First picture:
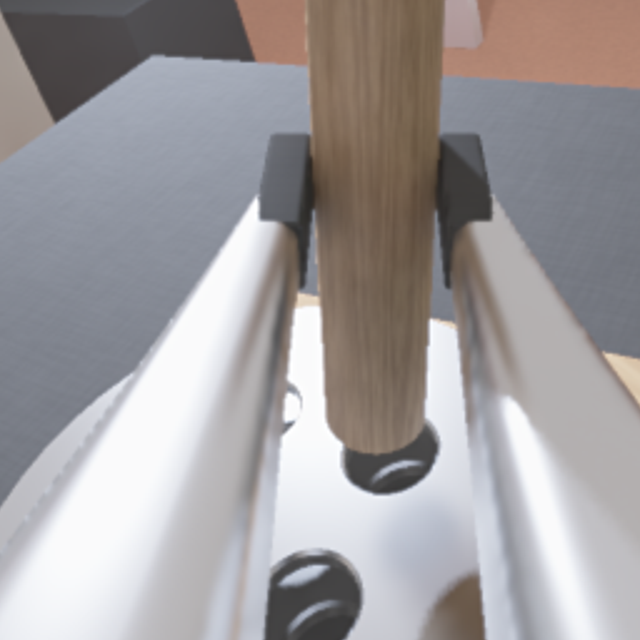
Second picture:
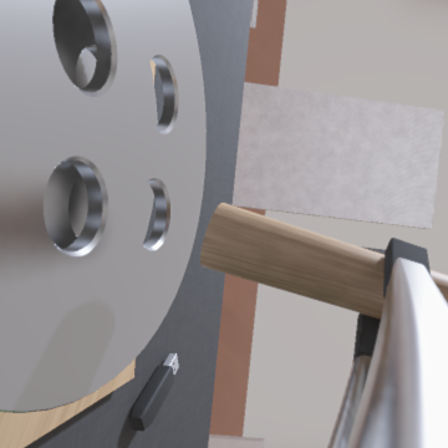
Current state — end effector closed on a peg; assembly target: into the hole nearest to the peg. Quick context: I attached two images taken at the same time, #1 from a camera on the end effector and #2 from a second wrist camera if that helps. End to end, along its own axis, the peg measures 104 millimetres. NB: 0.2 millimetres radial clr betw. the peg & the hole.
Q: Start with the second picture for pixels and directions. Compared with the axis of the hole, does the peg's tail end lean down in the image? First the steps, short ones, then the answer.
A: Tip at [213, 234]
50 mm back along its center line: [358, 279]
If it were straight, that would be at [365, 251]
The difference has a component of 29.0 px down in the image
At about 2.9 px/mm, that's 29.0 / 2.9 = 10.0 mm
Its tail end leans asin(10.0 / 50) = 12° that way, so its tip points up in the image
Answer: Yes
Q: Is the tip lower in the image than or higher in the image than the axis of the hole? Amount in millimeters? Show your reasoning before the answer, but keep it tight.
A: Tip at [213, 234], hole at [154, 214]
Gap along the axis ≈ 21.4 mm
Pushed straight in, it lands at [145, 227]
Its miss has a component of 13.5 px down in the image
Scale that way ≈ 3.04 px/mm
Offset = 13.5 / 3.04 = 4.4 mm
Answer: 4.4 mm lower
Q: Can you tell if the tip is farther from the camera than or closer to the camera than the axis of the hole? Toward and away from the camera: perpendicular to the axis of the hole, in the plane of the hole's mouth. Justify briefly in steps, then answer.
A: The second picture: tip at [213, 234], hole at [154, 214]
The first picture: tip at [375, 411], hole at [389, 450]
Let g be the gap along the axis, d the offset away from the second picture's camera, and s the offset downward in the second picture
s ≈ 4.5 mm
In the second picture it looks 17.2 mm out along the axis: 0.91 g + 0.41 d - 0.01 s = 17.2
In the first picture it looks -0.4 mm across the axis (right is positive): 0.68 d + 0.74 s = -0.4
Solving: g = 21.4 mm, d = -5.5 mm
Answer: Closer
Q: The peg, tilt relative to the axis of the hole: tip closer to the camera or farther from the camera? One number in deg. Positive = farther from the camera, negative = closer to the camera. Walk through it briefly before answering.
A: If it were straight, the peg would be seen about 72° from end-on
It's seen about 78° from end-on
Its tail end leans 78 - 72 = 6° farther from the camera, so its tip points closer to the camera
Answer: -6
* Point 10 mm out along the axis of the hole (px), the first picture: [380, 421]
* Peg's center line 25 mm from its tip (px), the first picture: [375, 326]
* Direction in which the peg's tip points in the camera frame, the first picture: [0.00, 0.85, 0.53]
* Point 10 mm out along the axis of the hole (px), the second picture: [185, 218]
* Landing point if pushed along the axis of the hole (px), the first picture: [395, 474]
